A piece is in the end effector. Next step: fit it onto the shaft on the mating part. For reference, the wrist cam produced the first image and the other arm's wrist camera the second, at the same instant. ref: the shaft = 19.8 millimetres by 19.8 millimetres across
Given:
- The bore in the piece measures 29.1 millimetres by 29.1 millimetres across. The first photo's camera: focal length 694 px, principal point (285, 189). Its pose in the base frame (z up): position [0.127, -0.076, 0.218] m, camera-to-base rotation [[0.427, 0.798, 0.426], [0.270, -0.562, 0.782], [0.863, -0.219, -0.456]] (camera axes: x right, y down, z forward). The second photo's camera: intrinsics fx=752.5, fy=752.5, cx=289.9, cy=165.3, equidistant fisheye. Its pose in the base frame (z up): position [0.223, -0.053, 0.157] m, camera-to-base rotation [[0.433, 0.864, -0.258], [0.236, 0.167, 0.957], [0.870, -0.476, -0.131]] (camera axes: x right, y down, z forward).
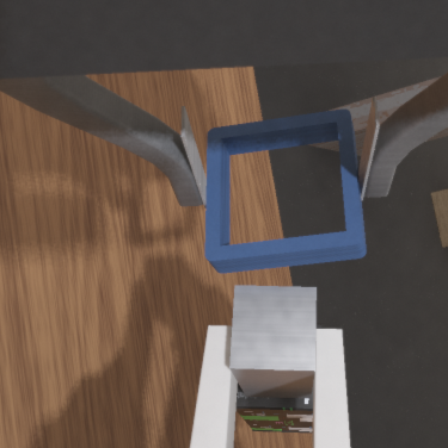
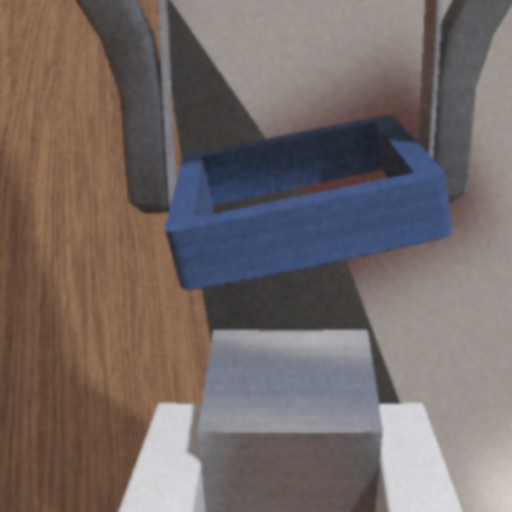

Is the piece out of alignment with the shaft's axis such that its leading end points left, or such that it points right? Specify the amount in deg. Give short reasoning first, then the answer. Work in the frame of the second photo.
Leading end at (305, 217)
10 mm back along its center line: (293, 154)
If it were straight, that would be at (306, 154)
The difference has a component of 13.0 px left
At about 6.93 px/mm, that's 13.0 / 6.93 = 1.9 mm
Its tail end leans asin(1.9 / 10) = 11° that way, so its leading end points right
=> Right, 11°
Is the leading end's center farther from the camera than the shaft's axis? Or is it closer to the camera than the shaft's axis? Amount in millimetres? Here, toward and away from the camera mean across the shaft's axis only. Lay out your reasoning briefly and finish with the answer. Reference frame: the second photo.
Leading end at (305, 217), shaft at (290, 377)
Gap along the axis ≈ 6.5 mm
Pushed straight on, it lands at (305, 255)
Its miss has a component of 120.0 px farther from the camera
Scale that way ≈ 3.94 px/mm
Offset = 120.0 / 3.94 = 30.5 mm
=> Farther, 30.5 mm
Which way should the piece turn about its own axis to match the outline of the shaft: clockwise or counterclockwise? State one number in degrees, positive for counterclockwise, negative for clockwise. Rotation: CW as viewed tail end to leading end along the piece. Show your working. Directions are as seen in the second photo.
Across its leading end, its midline runs from (187, 241) to (422, 193)
Matched to the shaft, that would run from (188, 237) to (424, 196)
So it's rolled about 5° counterclockwise
=> -5
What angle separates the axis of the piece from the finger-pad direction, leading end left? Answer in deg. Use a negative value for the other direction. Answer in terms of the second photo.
-10
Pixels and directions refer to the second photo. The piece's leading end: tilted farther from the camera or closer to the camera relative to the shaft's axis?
Closer
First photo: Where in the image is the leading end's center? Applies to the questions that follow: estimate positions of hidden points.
(287, 198)
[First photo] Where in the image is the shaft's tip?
(273, 326)
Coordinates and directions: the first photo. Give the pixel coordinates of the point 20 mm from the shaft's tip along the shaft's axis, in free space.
(270, 307)
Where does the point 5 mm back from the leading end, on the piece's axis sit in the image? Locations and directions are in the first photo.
(282, 188)
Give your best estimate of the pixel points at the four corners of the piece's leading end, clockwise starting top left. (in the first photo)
(216, 145), (354, 126), (367, 258), (215, 274)
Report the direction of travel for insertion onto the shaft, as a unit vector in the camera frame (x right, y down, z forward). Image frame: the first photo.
[0.02, 0.39, 0.92]
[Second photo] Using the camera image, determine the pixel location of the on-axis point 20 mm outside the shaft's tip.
(290, 224)
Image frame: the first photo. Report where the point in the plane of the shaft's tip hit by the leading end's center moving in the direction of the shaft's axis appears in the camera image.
(287, 207)
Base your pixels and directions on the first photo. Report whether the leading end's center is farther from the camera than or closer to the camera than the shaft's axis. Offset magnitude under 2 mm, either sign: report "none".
Farther
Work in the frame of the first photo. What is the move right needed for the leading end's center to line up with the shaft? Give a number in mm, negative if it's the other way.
-5.6
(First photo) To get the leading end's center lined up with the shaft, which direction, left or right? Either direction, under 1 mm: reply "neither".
Left
